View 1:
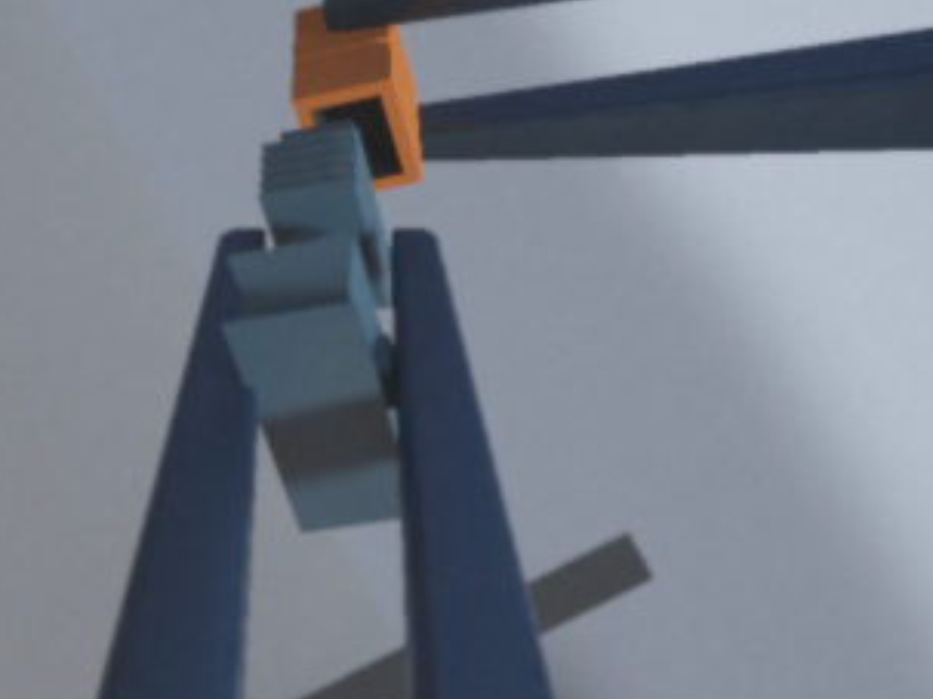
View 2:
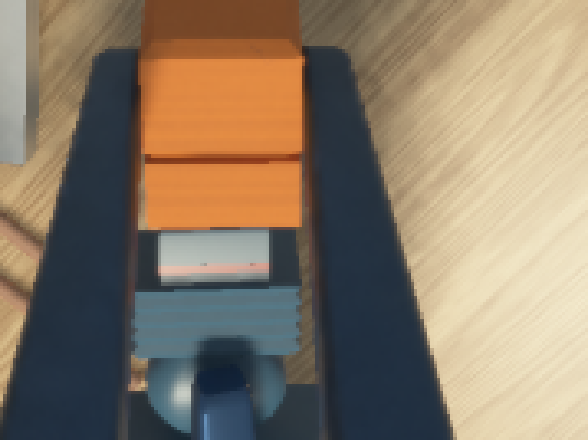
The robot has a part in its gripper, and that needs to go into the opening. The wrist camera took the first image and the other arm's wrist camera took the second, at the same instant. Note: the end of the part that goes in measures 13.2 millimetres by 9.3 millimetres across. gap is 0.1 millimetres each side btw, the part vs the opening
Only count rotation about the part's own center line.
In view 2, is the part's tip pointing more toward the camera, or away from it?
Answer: Toward
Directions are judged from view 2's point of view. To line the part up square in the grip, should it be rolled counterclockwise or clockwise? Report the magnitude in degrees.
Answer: Counterclockwise, 13°
